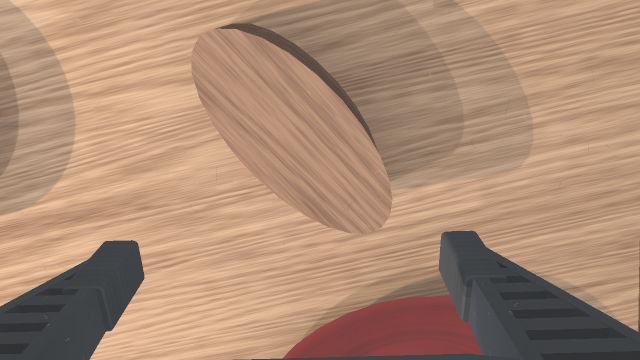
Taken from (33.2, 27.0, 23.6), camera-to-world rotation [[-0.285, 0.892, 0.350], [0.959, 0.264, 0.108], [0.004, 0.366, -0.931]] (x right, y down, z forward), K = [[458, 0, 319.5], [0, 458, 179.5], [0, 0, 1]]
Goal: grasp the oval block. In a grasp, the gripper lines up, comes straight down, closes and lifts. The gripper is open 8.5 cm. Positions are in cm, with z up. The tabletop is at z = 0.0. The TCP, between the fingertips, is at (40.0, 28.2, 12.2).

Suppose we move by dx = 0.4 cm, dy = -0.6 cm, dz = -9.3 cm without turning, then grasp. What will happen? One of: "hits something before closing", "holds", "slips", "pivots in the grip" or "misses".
hits something before closing

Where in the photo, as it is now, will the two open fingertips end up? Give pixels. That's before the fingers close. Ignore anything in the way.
(198, 160) and (376, 155)
